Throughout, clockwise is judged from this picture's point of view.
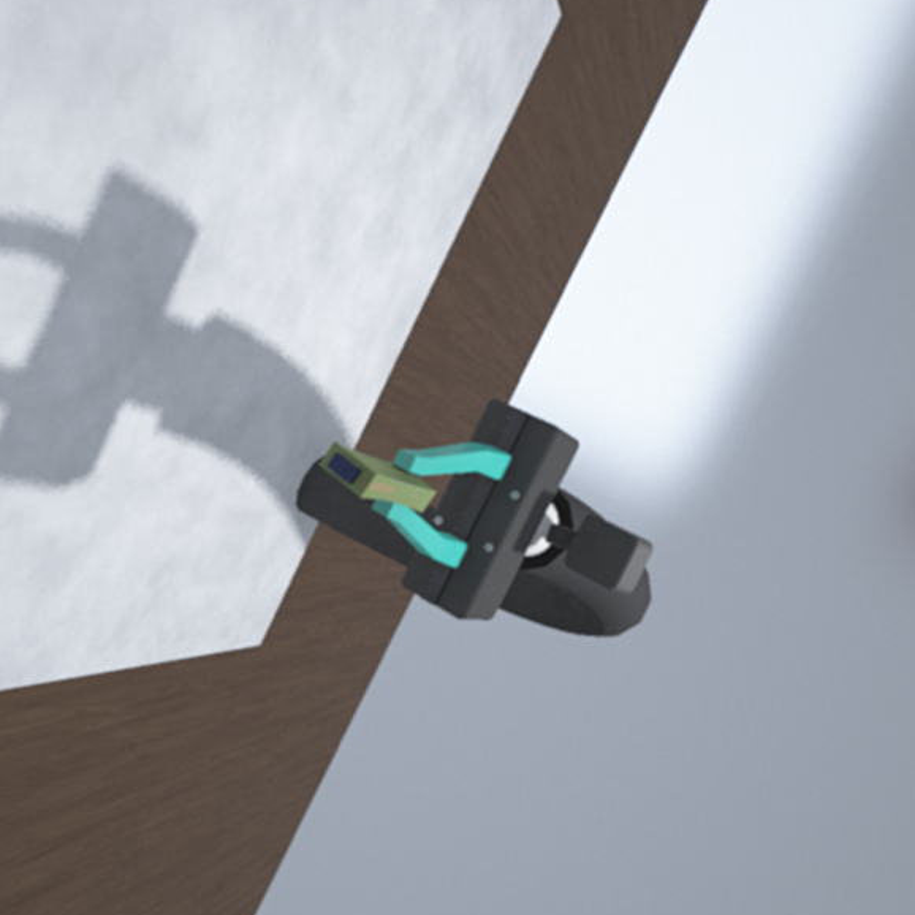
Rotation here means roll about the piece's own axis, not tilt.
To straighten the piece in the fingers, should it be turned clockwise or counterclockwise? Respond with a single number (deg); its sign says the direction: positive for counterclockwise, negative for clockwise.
9

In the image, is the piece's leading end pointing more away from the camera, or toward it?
toward
